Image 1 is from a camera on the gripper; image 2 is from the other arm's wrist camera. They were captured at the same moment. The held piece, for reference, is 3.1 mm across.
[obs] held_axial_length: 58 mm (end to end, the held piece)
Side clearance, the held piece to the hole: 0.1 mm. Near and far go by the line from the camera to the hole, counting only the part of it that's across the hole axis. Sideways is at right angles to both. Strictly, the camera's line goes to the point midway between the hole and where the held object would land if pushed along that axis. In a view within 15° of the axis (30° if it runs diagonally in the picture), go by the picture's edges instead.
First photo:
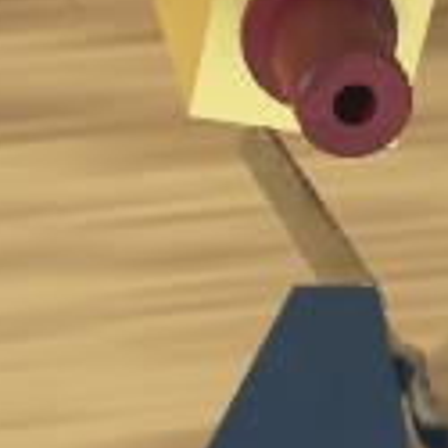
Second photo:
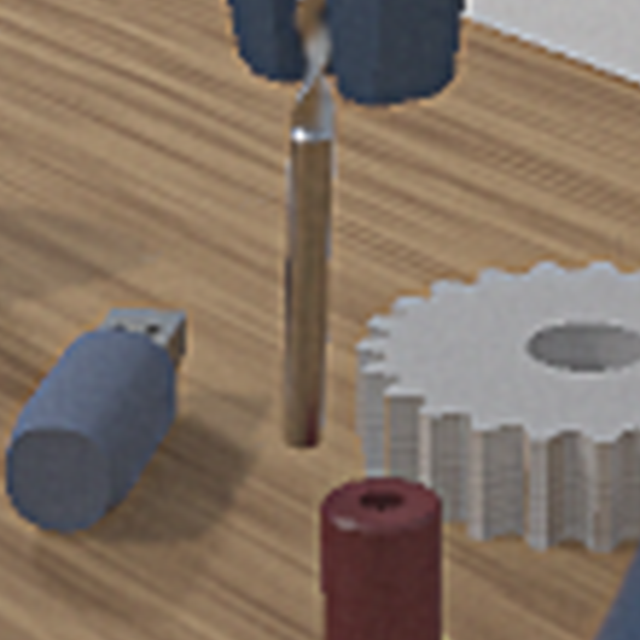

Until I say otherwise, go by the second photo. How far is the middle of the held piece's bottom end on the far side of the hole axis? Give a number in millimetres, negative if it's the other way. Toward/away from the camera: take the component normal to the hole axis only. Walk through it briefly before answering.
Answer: The second photo: leading end at (302, 441), hole at (382, 500)
The first photo: leading end at (257, 142), hole at (355, 104)
Let g be the gap along the axis, d the offset away from the second photo's camera, and s the offset to the right in the second photo
s ≈ -5.8 mm
In the second photo it looks 4.4 mm out along the axis: 0.9 g + 0.43 d = 4.4
In the first photo it looks -0.8 mm out along the axis: 0.4 g - 0.8 d - 0.44 s = -0.8
Solving: g = 2.3 mm, d = 5.4 mm
Answer: 5.4
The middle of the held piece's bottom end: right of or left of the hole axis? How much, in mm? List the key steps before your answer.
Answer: Leading end at (302, 441), hole at (382, 500)
Gap along the axis ≈ 2.4 mm
Pushed straight in, it lands at (302, 470)
Its miss has a component of 78.8 px left
Scale that way ≈ 13.67 px/mm
Offset = 78.8 / 13.67 = 5.8 mm
Answer: left, 5.8 mm
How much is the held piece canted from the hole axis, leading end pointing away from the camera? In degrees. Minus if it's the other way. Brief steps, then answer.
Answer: Leading end at (302, 441)
30 mm back along its center line: (314, 75)
If it were straight, that would be at (297, 56)
The difference has a component of 16.7 px towards the camera
At about 4.57 px/mm, that's 16.7 / 4.57 = 3.7 mm
Its rear end leans asin(3.7 / 30) = 7° that way, so its leading end points away from the camera
Answer: 7
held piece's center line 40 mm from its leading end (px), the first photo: (441, 424)
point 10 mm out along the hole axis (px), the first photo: (381, 155)
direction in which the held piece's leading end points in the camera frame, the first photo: [-0.24, -0.42, 0.88]
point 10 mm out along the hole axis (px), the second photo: (381, 373)
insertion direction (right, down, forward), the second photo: [-0.01, 0.95, 0.31]
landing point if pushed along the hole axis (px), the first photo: (252, 131)
